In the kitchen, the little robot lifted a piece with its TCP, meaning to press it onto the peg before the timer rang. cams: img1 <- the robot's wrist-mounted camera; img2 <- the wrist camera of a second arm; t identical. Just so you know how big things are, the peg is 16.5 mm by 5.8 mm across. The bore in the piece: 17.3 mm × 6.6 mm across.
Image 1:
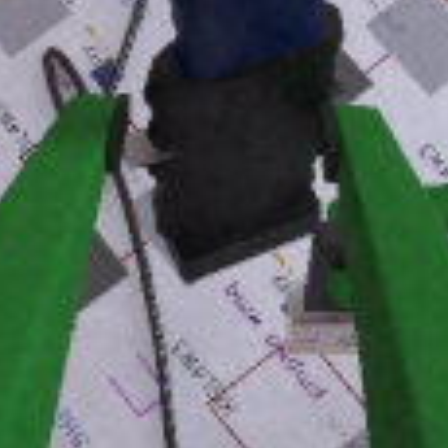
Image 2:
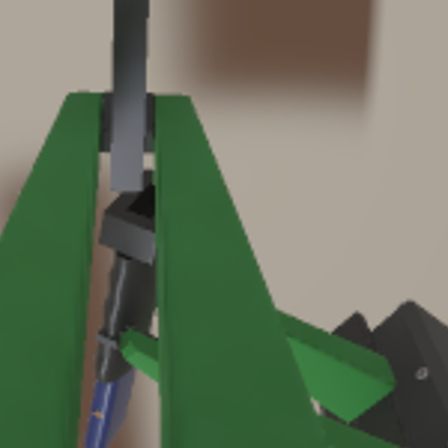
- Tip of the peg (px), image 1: (356, 230)
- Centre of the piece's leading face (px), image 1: (234, 223)
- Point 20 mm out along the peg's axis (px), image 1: (366, 194)
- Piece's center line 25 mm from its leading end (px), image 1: (240, 150)
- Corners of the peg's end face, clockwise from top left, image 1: (321, 223), (390, 221), (391, 238), (321, 239)
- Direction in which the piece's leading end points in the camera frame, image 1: [-0.01, 0.55, 0.84]
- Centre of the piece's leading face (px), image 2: (152, 198)
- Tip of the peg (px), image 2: (126, 171)
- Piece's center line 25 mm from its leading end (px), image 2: (136, 278)
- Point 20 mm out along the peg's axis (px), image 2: (124, 249)
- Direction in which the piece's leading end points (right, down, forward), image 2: [0.14, -0.90, -0.41]
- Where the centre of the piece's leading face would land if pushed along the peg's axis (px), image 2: (157, 112)
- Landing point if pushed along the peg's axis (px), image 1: (237, 263)

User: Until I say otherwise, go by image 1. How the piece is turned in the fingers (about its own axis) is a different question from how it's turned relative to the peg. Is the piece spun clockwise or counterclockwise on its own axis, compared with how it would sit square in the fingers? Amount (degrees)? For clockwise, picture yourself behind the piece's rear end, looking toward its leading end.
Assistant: 26° counterclockwise

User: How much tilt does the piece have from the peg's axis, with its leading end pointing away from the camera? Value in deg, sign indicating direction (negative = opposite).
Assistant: -7

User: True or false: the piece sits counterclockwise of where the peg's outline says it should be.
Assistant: True.

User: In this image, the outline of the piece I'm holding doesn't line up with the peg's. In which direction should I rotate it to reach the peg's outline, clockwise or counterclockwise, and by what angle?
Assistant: Clockwise, 24°.

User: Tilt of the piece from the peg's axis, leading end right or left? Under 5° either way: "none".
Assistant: none

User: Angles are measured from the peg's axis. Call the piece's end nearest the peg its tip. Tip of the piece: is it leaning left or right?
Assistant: Left.

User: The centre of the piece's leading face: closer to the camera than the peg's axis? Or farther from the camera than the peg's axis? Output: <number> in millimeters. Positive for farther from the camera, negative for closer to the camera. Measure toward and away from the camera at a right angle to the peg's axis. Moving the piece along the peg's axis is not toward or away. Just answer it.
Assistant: -9.6

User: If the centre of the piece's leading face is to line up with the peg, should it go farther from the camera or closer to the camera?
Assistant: Farther

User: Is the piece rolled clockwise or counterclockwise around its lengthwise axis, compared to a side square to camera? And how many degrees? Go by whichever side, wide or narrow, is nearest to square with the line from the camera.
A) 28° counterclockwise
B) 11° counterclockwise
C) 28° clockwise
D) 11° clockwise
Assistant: A

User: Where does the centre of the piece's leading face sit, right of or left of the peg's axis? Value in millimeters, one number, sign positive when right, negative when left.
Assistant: -22.8

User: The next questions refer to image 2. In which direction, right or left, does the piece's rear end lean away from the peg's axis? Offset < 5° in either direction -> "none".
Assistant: Left

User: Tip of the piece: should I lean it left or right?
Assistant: Left.
